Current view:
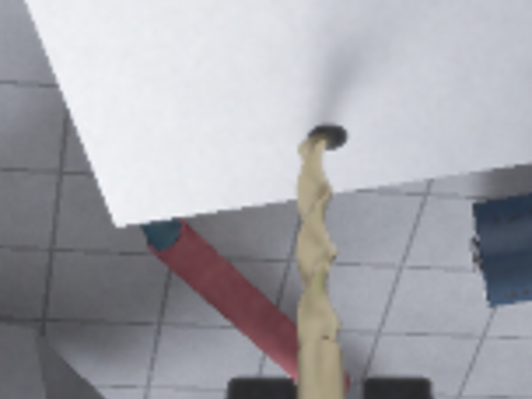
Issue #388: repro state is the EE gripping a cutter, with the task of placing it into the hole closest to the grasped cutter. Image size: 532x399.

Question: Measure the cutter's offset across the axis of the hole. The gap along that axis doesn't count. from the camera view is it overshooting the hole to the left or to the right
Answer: to the left
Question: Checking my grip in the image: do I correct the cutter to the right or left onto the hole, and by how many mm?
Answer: Right, 1.8 mm
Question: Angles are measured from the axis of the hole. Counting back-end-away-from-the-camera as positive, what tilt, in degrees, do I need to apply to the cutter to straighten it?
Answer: 18 degrees
